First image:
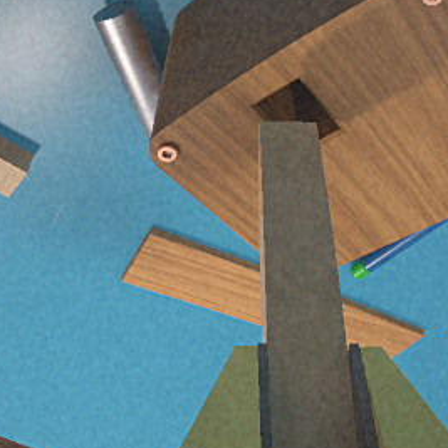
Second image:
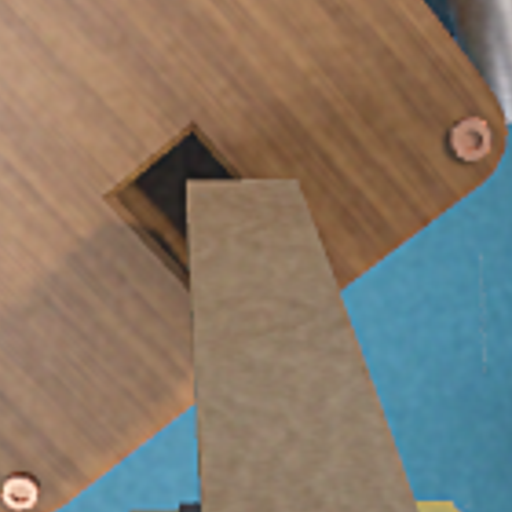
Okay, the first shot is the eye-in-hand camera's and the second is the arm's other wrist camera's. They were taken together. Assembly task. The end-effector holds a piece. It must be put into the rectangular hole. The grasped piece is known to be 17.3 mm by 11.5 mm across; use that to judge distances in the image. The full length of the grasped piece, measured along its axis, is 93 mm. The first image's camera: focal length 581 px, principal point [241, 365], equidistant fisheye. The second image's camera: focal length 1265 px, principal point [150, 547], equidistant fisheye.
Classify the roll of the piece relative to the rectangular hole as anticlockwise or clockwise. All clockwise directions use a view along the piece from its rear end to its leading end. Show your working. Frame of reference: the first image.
Across its leading end, its midline runs from [258, 153] to [312, 154]
Matched to the rectangular hole, that would run from [264, 166] to [308, 141]
So it's rolled about 38° clockwise
So: clockwise
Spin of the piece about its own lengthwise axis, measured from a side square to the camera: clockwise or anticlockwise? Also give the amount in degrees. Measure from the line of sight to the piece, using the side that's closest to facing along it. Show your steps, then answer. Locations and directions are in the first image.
Across its leading end, its midline runs from [258, 153] to [312, 154]
Square to the camera, that would run from [258, 156] to [312, 152]
So it's rolled about 7° clockwise
So: clockwise, 7°
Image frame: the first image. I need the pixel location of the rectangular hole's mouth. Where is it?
[299, 118]
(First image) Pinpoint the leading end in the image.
[285, 154]
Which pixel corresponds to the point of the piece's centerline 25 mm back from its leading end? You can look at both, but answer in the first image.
[292, 238]
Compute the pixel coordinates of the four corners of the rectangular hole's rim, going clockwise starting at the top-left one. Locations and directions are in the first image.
[255, 106], [298, 79], [341, 130], [299, 153]
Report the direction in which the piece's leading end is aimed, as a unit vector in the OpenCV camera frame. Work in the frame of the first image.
[0.00, -0.86, 0.51]
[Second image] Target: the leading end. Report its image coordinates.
[243, 258]
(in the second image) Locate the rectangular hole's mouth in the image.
[202, 221]
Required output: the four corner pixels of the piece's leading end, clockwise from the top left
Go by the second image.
[185, 182], [296, 178], [297, 332], [191, 335]
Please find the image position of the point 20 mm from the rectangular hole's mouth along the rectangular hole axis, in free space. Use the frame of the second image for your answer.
[207, 275]
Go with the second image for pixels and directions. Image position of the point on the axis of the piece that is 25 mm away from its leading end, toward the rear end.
[258, 345]
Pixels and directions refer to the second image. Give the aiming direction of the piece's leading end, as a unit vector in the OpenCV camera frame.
[0.01, -0.52, 0.86]
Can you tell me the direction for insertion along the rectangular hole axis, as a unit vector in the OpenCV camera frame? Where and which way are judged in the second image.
[0.01, -0.52, 0.86]
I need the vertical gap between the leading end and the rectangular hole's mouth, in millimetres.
14.0 mm
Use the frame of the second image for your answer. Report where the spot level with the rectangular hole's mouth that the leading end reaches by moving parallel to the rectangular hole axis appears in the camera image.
[236, 221]
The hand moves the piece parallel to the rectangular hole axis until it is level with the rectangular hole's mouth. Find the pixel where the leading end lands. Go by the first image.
[282, 117]
